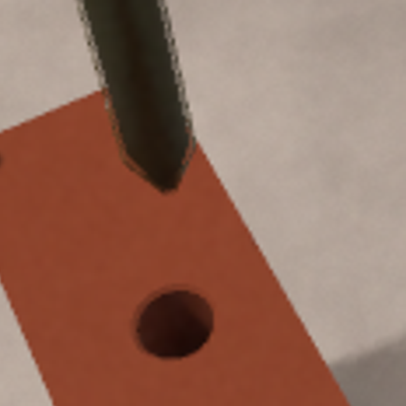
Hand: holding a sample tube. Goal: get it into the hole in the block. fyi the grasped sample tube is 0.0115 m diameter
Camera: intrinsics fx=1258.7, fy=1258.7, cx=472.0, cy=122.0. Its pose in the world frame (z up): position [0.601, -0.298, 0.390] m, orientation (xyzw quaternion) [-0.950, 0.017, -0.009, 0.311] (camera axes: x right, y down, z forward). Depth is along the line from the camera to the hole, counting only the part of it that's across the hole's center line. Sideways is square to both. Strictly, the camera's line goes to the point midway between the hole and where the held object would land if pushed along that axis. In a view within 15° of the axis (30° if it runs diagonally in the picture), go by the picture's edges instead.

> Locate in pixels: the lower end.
(168, 188)
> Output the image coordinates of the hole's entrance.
(174, 321)
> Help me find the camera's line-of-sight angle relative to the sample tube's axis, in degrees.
40
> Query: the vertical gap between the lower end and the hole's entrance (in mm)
21.0
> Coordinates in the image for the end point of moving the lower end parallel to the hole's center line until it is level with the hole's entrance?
(191, 254)
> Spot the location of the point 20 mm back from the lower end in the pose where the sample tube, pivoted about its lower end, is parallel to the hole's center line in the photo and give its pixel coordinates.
(143, 113)
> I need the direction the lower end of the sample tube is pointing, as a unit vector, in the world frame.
[-0.02, -0.09, -1.00]
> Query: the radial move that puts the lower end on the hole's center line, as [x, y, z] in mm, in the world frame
[-1.6, -12.8, 0.0]
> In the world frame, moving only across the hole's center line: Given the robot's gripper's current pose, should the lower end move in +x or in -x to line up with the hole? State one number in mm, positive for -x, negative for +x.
1.6
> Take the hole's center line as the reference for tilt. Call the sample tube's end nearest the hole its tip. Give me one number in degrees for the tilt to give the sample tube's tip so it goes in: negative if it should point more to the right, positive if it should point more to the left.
-3°
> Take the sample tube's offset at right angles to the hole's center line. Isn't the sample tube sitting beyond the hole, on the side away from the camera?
Yes
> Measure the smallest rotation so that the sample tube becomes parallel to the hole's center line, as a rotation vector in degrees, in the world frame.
[5, -1, 0]
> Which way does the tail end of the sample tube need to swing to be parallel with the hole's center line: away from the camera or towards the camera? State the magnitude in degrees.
4 deg towards
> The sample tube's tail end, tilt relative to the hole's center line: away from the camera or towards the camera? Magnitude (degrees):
4 deg away
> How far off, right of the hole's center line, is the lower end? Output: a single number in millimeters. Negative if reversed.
6.4
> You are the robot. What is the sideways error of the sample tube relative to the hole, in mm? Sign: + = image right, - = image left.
+6.4 mm
